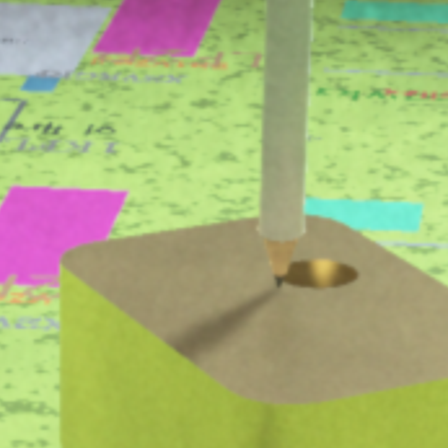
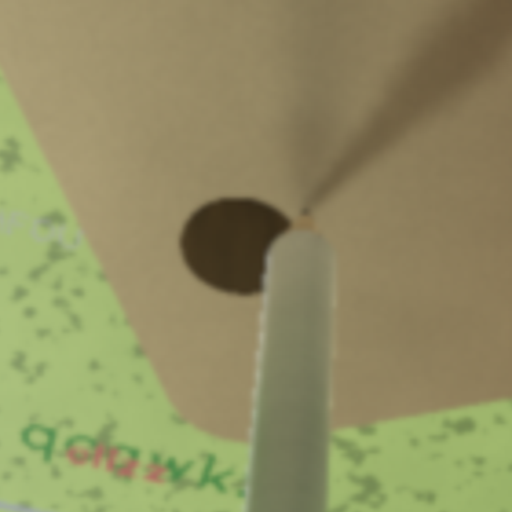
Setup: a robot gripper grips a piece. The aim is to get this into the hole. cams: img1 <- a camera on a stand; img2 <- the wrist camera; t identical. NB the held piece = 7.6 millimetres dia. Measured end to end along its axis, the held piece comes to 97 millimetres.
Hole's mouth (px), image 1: (316, 273)
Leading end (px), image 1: (279, 286)
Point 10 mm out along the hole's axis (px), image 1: (317, 218)
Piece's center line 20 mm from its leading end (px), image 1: (282, 180)
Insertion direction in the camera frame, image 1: [-0.04, 0.96, 0.27]
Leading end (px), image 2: (305, 211)
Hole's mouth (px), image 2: (240, 247)
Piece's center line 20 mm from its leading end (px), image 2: (299, 309)
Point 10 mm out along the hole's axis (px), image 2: (234, 306)
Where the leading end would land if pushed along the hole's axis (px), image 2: (305, 211)
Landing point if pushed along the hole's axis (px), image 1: (279, 287)
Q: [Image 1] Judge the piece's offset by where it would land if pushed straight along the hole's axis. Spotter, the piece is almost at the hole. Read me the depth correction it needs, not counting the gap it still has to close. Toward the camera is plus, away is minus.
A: -7 mm
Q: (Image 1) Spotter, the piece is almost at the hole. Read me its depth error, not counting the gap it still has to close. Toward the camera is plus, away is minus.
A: +7 mm
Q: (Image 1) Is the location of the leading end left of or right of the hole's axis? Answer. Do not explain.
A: Left
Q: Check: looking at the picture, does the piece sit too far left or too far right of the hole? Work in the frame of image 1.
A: Too far left
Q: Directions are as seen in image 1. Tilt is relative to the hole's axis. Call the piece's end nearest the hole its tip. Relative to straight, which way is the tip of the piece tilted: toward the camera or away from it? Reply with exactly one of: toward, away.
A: away
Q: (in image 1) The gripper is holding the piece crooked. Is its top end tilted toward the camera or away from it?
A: toward
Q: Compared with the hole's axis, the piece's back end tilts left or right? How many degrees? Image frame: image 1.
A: 1° right
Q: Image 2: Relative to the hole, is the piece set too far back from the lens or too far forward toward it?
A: Too far forward toward the lens, 6 mm.
